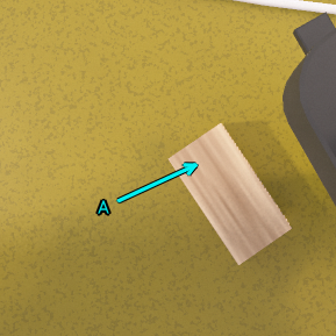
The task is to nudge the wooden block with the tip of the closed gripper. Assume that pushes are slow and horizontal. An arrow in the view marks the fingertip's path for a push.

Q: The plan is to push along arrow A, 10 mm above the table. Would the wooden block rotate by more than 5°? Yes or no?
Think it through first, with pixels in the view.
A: The push goes from [118, 200] to [195, 165].
In the view, it goes mostly right.
The center of mass is at [230, 190].
The push's line passes above the center of mass.
Pushing right, above the center of mass, turns it clockwise.
Answer: Yes
